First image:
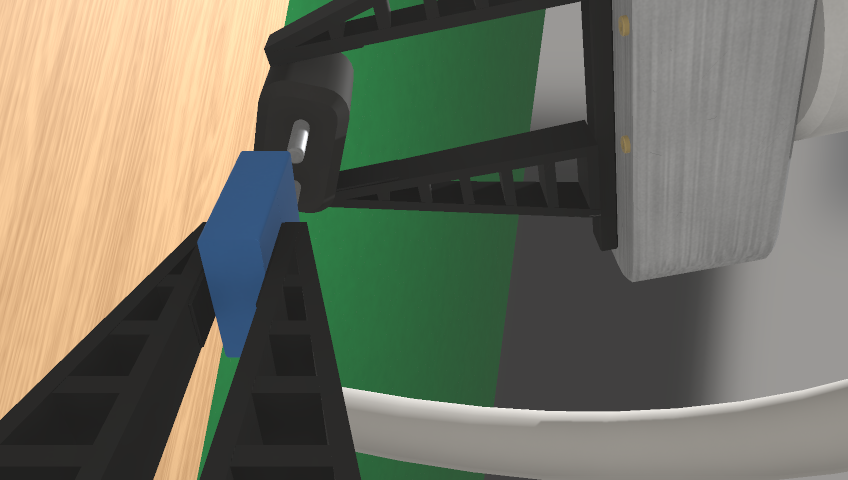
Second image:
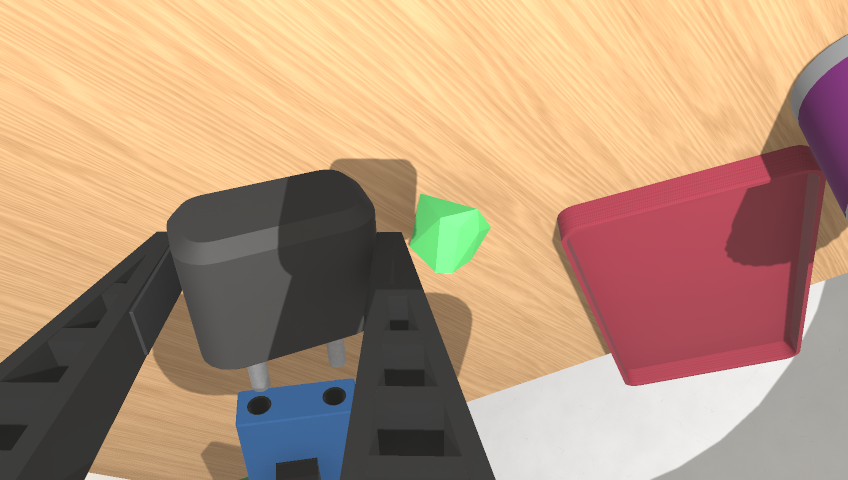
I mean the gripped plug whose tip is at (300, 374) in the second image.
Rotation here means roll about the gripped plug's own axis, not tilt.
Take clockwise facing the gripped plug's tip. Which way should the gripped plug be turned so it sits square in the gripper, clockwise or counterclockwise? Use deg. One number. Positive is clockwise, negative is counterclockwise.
-25
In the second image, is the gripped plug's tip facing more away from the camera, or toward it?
away
